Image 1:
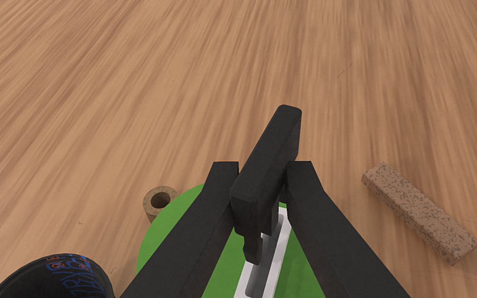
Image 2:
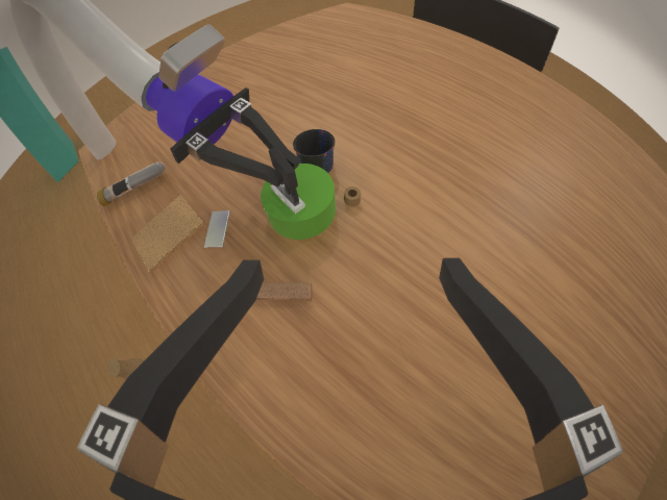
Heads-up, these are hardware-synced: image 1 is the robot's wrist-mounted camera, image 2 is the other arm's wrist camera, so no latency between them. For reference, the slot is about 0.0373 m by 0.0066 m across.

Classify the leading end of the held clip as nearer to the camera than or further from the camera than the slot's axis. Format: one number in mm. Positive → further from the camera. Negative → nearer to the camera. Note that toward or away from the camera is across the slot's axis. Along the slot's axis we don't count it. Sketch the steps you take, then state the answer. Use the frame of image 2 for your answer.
Image 2: bottom at [289, 191], slot at [287, 194]
Image 1: bottom at [268, 227], slot at [265, 252]
Let g be the gap along the axis, d the offset away from image 2's camera, and s the offset to the right in image 2
s ≈ 2.9 mm
In image 2 it looks 1.7 mm out along the axis: 0.64 g + 0.77 d - 0.01 s = 1.7
In image 1 it looks 9.3 mm out along the axis: 0.45 g - 0.7 d + 0.56 s = 9.3
Solving: g = 9.0 mm, d = -5.2 mm
Answer: -5.2
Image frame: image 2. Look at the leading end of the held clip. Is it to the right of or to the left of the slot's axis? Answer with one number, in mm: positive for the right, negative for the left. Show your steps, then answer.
Bottom at [289, 191], slot at [287, 194]
Gap along the axis ≈ 9.0 mm
Pushed straight in, it lands at [290, 197]
Its miss has a component of 2.8 px to the right
Scale that way ≈ 0.97 px/mm
Offset = 2.8 / 0.97 = 2.9 mm
Answer: 2.9
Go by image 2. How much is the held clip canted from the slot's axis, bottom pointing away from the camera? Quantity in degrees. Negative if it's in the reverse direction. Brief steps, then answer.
Bottom at [289, 191]
30 mm back along its center line: [284, 171]
If it were straight, that would be at [284, 171]
The difference has a component of 0.0 px further from the camera
At about 0.77 px/mm, that's 0.0 / 0.77 = 0.0 mm
Its top leans asin(0.0 / 30) = 0° that way
Answer: 0
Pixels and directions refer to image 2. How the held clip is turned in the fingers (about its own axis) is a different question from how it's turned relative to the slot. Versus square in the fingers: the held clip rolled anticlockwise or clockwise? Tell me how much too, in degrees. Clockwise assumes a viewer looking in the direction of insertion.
clockwise, 23 degrees
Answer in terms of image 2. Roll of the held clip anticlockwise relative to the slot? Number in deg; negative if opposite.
-7
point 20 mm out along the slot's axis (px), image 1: [265, 225]
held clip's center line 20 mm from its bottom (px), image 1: [268, 197]
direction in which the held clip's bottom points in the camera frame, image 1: [0.06, 0.67, 0.74]
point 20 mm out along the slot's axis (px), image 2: [283, 181]
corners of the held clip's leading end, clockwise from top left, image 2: [279, 183], [284, 181], [299, 201], [294, 203]
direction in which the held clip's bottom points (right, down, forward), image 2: [0.04, 0.45, 0.89]
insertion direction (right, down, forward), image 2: [0.04, 0.45, 0.89]
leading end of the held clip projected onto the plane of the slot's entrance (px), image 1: [268, 238]
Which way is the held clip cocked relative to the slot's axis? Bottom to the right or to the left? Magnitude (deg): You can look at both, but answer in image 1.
0 degrees
